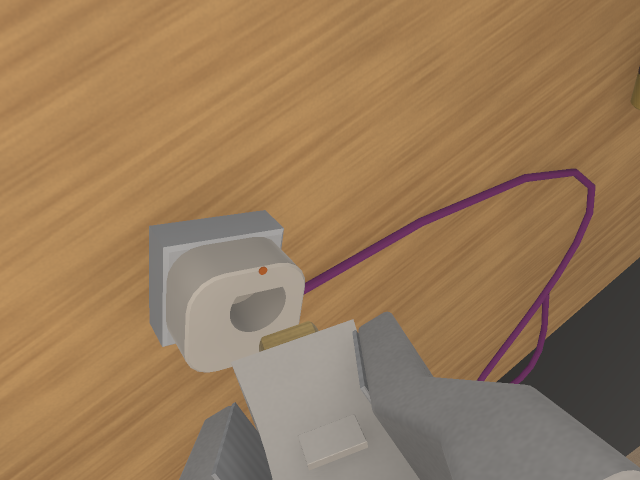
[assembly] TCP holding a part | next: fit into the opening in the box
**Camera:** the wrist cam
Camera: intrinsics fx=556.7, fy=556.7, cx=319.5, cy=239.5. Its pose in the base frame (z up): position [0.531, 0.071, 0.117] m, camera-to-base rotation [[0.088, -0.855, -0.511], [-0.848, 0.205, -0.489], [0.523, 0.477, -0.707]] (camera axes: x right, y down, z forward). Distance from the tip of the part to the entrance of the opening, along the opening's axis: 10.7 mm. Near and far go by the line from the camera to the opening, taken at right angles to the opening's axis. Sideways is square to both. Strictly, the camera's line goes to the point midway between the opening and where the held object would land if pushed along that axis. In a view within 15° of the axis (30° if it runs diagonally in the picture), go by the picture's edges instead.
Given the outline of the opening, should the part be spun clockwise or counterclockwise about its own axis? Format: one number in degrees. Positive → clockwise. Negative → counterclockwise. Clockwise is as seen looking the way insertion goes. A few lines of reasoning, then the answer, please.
Across its tip, its midline runs from (260, 350) to (316, 330)
Matched to the opening, that would run from (259, 343) to (316, 337)
So it's rolled about 19° counterclockwise
Answer: 19
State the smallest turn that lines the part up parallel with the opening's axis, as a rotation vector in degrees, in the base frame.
[14, 2, 0]
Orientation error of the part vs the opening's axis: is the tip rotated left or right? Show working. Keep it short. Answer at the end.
Tip at (288, 340)
30 mm back along its center line: (332, 453)
If it were straight, that would be at (367, 438)
The difference has a component of 36.5 px left
At about 5.56 px/mm, that's 36.5 / 5.56 = 6.6 mm
Its back end leans asin(6.6 / 30) = 13° that way, so its tip points right
Answer: Right
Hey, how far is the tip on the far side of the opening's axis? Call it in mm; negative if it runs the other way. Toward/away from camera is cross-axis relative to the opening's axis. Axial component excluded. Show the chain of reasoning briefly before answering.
Tip at (288, 340), opening at (258, 306)
Gap along the axis ≈ 10.7 mm
Pushed straight in, it lands at (266, 313)
Its miss has a component of 10.3 px away from the camera
Scale that way ≈ 2.95 px/mm
Offset = 10.3 / 2.95 = 3.5 mm
Answer: 3.5
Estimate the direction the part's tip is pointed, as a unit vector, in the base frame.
[0.03, -0.23, -0.97]
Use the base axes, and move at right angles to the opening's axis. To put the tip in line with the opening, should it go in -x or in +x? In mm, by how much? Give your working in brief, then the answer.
Move right ≈ -0.5 mm, along [0.51, -0.86, 0.00]
Move away from the camera ≈ -3.5 mm, along [-0.86, -0.51, 0.00]
x: -0.5 × 0.51 + -3.5 × -0.86 = 2.8 mm
Answer: 2.8 mm +x
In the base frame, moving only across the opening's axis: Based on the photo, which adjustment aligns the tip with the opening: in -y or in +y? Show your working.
Move right ≈ -0.5 mm, along [0.51, -0.86, 0.00]
Move away from the camera ≈ -3.5 mm, along [-0.86, -0.51, 0.00]
y: -0.5 × -0.86 + -3.5 × -0.51 = 2.2 mm
Answer: +y
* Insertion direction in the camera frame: [-0.52, -0.48, 0.71]
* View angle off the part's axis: 46°
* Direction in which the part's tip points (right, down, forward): [-0.31, -0.54, 0.78]
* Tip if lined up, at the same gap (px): (280, 334)
